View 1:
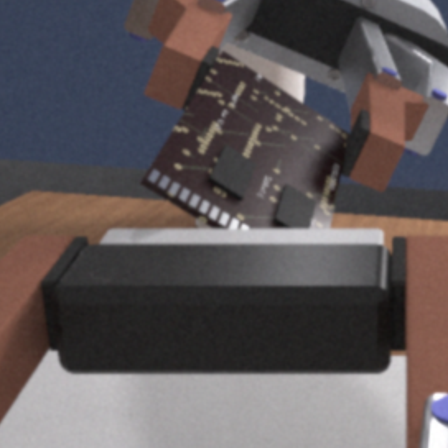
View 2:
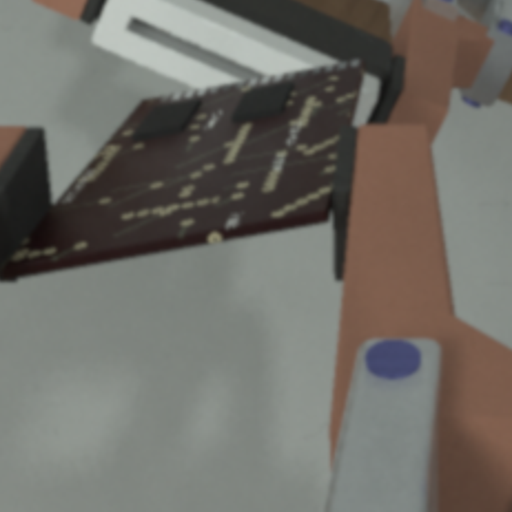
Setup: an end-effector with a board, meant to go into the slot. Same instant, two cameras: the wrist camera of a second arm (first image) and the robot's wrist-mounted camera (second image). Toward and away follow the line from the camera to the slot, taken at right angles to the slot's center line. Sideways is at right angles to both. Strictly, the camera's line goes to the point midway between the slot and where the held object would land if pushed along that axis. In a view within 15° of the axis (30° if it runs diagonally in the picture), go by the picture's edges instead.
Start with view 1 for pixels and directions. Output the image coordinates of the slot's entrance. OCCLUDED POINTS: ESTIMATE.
[247, 259]
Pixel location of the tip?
[230, 235]
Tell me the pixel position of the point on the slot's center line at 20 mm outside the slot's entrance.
[264, 210]
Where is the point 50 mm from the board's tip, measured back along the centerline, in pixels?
[276, 117]
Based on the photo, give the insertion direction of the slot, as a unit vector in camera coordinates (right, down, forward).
[0.00, 0.32, -0.95]
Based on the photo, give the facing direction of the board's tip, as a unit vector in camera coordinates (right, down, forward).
[-0.03, 0.41, -0.91]
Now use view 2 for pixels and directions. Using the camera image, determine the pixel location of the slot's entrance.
[234, 70]
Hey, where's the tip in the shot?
[254, 83]
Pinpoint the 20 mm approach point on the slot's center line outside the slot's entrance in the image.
[210, 119]
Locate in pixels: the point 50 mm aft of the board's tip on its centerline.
[188, 200]
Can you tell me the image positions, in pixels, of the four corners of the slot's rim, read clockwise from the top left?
[131, 17], [341, 108], [335, 121], [126, 30]
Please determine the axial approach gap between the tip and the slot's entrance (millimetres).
5.7 mm
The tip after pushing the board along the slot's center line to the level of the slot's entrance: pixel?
[259, 70]
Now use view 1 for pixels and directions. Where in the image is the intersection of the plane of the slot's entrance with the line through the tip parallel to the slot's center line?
[224, 250]
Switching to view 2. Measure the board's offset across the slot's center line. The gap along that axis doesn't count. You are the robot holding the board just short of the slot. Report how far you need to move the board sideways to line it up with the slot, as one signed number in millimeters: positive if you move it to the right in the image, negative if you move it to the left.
-3.7 mm
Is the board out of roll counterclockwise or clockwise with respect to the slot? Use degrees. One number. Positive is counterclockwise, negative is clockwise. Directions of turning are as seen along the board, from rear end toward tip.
36
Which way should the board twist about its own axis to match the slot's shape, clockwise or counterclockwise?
clockwise
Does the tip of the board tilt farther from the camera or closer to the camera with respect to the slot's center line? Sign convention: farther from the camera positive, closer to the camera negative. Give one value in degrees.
6
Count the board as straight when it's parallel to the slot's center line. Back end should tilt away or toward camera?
away
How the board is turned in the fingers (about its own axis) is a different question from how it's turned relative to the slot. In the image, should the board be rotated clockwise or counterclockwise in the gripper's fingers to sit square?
clockwise
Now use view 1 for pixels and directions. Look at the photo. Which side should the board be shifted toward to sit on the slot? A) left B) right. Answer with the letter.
B
